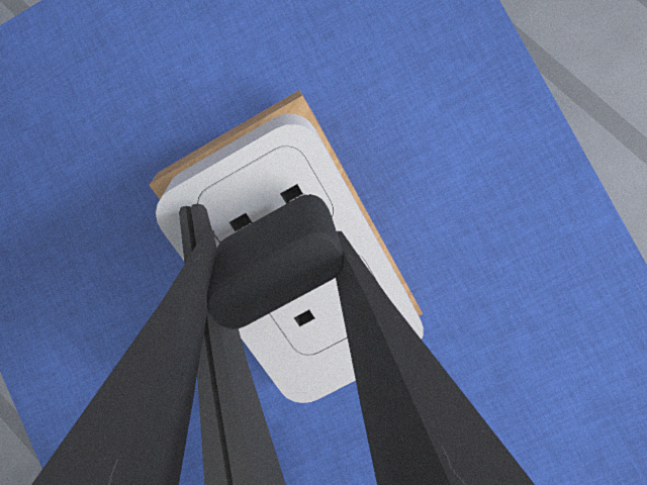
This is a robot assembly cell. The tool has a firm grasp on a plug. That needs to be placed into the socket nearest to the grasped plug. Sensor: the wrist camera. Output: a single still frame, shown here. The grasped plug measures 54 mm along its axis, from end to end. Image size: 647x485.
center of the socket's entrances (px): [266, 208]
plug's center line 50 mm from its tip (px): [274, 278]
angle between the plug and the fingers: 0 deg
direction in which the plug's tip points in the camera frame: [-0.09, -0.38, 0.92]
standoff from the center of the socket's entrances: 7.7 mm
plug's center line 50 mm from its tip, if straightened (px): [274, 278]
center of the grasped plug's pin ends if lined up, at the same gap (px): [266, 215]
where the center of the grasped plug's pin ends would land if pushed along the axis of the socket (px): [272, 209]
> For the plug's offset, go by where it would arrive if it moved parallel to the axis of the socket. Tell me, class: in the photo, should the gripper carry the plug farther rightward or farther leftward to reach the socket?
It should carry it farther leftward.
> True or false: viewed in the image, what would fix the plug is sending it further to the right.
False
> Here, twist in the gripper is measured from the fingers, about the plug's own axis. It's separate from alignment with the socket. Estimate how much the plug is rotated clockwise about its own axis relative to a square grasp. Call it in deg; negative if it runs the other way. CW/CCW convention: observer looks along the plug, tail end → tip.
-31
